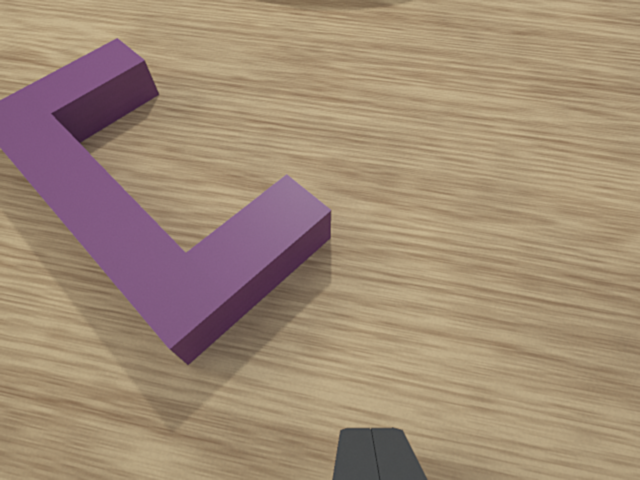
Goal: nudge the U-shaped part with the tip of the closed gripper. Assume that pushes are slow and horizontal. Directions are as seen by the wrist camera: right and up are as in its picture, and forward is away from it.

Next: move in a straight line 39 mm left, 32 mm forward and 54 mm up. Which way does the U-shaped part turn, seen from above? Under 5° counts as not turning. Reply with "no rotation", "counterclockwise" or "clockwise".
counterclockwise
